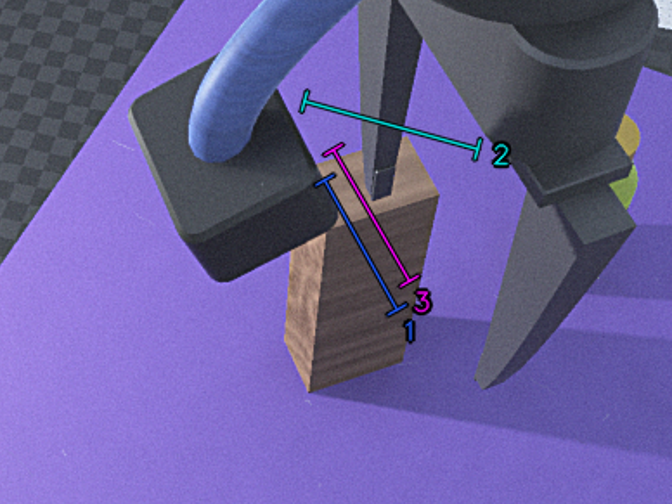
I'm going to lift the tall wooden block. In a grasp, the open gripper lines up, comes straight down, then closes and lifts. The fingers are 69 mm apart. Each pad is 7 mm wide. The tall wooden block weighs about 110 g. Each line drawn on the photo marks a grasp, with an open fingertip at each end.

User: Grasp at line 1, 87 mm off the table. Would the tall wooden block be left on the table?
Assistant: No
